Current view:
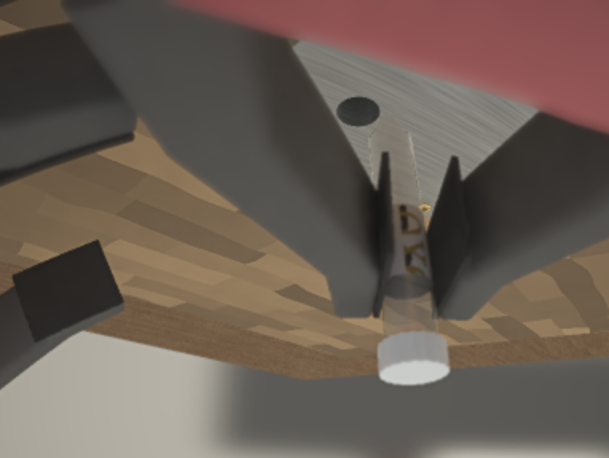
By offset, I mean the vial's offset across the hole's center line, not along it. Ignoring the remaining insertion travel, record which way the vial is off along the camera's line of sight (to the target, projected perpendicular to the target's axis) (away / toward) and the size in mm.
Toward, 12.2 mm
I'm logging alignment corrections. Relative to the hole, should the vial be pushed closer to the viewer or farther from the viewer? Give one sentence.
It should be pushed farther from the viewer.
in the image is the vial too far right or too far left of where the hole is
too far right
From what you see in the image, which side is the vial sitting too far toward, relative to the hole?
The right
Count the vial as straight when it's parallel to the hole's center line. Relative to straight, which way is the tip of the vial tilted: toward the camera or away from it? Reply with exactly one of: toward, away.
away
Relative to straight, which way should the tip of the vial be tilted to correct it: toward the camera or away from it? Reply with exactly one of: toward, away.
toward
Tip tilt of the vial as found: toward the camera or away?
As found, the tip is tilted 5° away from the camera.
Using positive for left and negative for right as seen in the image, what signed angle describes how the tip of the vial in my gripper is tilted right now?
2°
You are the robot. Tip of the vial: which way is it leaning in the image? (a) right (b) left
b
